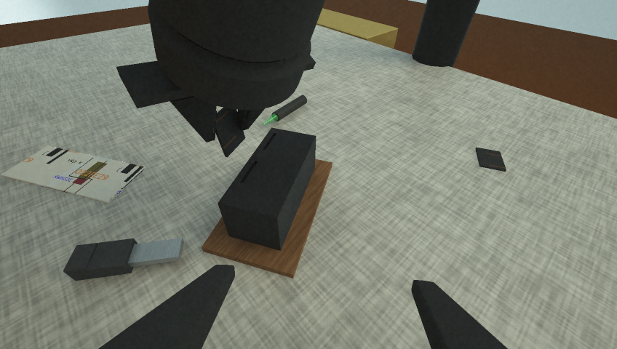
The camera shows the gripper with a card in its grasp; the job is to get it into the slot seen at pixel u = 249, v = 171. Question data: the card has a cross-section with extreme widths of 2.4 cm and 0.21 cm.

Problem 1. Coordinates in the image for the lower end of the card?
(235, 147)

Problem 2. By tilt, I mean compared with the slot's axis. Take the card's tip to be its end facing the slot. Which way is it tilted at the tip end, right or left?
right

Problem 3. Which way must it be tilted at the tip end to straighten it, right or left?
left

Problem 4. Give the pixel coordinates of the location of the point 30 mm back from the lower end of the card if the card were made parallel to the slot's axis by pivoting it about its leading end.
(228, 111)

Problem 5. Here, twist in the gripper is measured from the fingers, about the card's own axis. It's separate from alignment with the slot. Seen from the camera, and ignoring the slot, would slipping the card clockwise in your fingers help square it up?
Yes

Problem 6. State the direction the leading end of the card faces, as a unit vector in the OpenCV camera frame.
[0.09, 0.72, 0.69]

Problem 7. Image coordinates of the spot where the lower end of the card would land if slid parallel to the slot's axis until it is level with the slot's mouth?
(238, 158)

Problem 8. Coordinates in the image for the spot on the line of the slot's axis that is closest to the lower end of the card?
(247, 160)

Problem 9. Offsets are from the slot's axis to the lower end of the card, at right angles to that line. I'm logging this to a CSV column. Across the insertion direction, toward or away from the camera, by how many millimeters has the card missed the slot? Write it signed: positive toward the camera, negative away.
-17

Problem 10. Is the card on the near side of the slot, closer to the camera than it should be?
No

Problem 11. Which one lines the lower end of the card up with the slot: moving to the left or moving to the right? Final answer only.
right
